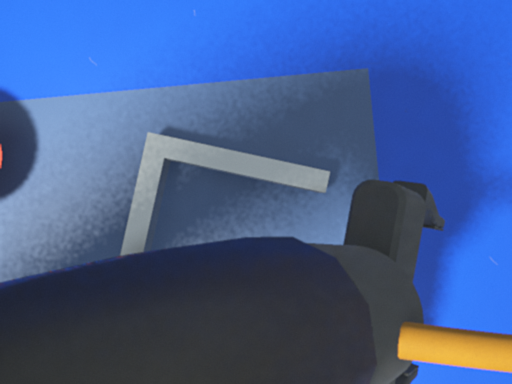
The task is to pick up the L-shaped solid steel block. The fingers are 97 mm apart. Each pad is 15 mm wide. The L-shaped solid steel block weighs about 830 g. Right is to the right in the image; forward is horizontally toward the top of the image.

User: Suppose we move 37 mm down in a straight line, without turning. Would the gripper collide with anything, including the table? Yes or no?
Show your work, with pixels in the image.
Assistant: Path of the gripper's tip: [420, 295] to [403, 285]
Height above the table: 50 mm to 13 mm
Nothing is in the way.
Answer: No
